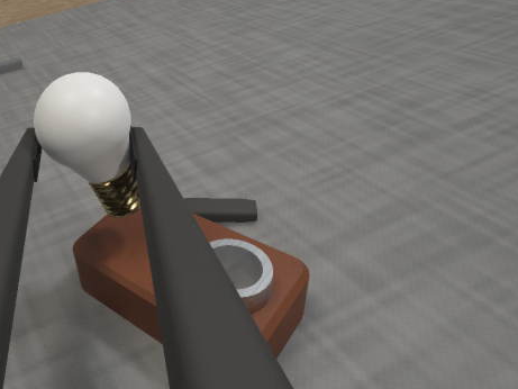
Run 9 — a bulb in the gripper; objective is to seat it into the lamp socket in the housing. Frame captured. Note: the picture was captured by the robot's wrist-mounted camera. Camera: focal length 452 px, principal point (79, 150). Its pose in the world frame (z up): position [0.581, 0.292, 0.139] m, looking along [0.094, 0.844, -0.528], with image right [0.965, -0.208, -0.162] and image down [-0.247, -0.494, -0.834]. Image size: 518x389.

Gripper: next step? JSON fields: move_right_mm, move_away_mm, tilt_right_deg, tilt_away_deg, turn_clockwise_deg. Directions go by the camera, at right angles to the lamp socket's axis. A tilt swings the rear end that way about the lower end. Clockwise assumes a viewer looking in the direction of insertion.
{"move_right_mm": 32.5, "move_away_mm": -24.9, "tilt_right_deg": 17, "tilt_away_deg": 1, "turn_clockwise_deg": 0}
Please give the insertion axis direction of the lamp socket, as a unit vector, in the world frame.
[0.00, 0.00, -1.00]
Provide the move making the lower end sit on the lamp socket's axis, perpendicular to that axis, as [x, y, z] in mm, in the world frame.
[22.3, -34.3, 0.0]
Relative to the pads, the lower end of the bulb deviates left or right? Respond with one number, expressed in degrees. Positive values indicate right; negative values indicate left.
26
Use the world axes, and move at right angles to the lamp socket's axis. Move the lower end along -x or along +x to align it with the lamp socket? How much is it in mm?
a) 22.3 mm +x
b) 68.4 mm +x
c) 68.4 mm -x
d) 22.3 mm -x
a
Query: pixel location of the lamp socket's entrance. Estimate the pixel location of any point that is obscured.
(231, 266)
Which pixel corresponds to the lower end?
(126, 201)
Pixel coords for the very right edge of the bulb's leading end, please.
(146, 196)
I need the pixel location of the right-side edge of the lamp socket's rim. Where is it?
(262, 265)
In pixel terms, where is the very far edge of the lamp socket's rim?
(227, 245)
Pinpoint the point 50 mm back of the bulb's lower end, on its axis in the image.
(62, 85)
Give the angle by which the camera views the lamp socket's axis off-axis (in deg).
43°
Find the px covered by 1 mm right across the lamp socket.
3.4
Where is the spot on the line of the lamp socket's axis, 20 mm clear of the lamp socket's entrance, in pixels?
(232, 216)
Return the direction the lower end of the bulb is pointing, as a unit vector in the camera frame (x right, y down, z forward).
[0.44, 0.77, 0.47]
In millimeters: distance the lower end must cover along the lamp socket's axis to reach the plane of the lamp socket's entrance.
6.7 mm
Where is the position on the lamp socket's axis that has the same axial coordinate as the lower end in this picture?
(232, 250)
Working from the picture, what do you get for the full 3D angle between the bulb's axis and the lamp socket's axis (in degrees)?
17°
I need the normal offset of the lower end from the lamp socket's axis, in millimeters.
40.9 mm
